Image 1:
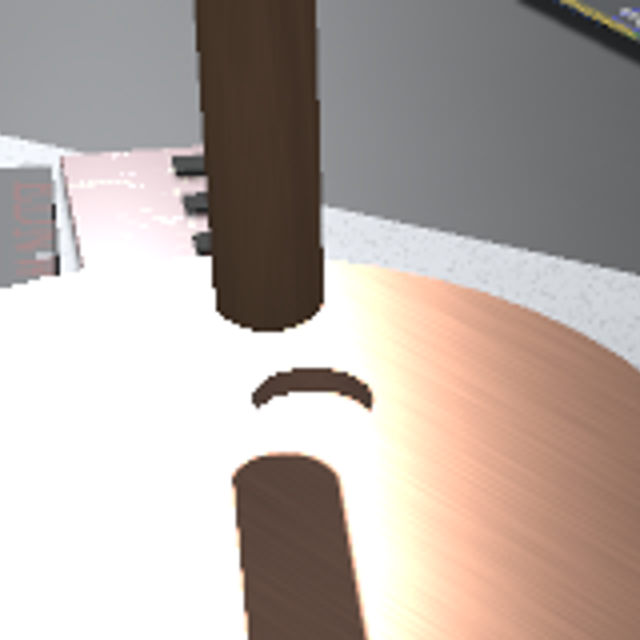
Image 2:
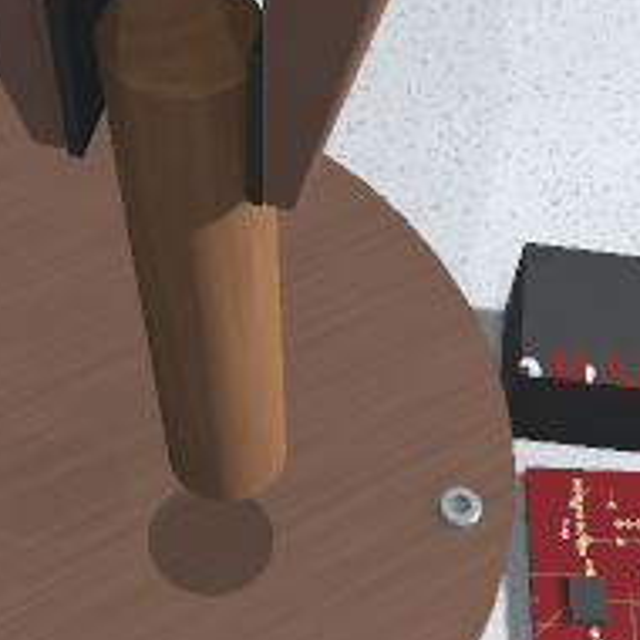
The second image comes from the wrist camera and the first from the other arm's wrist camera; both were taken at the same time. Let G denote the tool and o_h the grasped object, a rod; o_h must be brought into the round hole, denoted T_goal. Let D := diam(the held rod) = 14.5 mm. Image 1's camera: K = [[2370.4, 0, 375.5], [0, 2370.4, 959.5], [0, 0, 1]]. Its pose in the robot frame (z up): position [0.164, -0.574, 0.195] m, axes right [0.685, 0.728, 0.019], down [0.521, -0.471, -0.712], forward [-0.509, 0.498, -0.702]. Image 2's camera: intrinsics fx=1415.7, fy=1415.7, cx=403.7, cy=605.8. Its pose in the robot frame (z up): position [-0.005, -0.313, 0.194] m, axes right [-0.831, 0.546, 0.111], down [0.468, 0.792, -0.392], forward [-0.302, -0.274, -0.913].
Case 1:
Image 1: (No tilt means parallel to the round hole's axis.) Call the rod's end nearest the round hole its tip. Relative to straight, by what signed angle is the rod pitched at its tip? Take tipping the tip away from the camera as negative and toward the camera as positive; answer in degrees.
-3°
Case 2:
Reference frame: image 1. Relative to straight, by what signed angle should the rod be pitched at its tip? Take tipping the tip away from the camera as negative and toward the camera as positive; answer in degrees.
+3°
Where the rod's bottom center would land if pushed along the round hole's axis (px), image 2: (227, 502)
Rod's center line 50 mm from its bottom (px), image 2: (196, 171)
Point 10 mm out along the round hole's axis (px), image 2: (209, 504)
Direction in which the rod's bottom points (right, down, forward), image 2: [-0.06, 0.43, 0.90]
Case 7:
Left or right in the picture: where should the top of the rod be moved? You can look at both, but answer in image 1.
Right
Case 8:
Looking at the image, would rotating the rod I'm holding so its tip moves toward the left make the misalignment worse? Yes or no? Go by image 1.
No
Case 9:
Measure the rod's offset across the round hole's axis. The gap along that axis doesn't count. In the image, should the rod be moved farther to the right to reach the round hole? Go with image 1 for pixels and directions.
Yes
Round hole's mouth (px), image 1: (312, 398)
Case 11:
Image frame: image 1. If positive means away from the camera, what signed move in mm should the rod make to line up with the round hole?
-1.1 mm
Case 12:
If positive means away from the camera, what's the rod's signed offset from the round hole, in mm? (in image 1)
+1.1 mm
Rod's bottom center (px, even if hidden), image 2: (227, 453)
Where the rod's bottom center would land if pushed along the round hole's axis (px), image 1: (270, 394)
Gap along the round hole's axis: 1.33 cm
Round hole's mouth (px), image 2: (210, 538)
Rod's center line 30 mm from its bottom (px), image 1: (259, 90)
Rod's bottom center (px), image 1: (269, 304)
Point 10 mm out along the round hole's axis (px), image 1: (312, 332)
